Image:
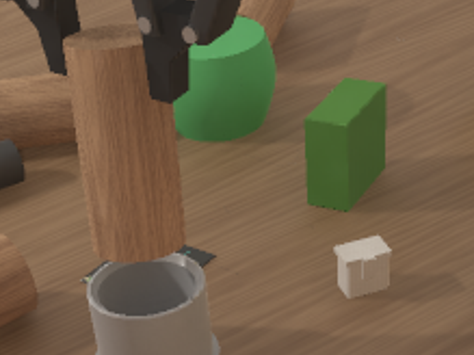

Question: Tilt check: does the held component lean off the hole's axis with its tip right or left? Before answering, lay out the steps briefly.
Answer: Tip at x=139, y=243
50 mm back along its center line: x=120, y=84
If it were straight, that would be at x=116, y=95
The difference has a component of 5.5 px right
At about 3.42 px/mm, that's 5.5 / 3.42 = 1.6 mm
Its back end leans asin(1.6 / 50) = 2° that way, so its tip points left
Final answer: left
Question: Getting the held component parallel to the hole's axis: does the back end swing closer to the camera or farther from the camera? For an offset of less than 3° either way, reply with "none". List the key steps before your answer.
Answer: Tip at x=139, y=243
50 mm back along its center line: x=120, y=84
If it were straight, that would be at x=116, y=95
The difference has a component of 12.2 px farther from the camera
At about 1.48 px/mm, that's 12.2 / 1.48 = 8.2 mm
Its back end leans asin(8.2 / 50) = 9° that way, so its tip points closer to the camera
Final answer: closer
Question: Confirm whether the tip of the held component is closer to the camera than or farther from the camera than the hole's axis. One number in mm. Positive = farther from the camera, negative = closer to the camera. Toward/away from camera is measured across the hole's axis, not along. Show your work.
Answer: Tip at x=139, y=243, hole at x=145, y=283
Gap along the axis ≈ 13.3 mm
Pushed straight in, it lands at x=145, y=278
Its miss has a component of 4.7 px farther from the camera
Scale that way ≈ 1.71 px/mm
Offset = 4.7 / 1.71 = 2.7 mm
Final answer: +2.7
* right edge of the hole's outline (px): x=194, y=275
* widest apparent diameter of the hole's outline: 99 px
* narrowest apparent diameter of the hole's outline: 55 px
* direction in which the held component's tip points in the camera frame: [0.09, 0.84, 0.54]
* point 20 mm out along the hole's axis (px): x=137, y=229
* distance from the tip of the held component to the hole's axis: 2.7 mm
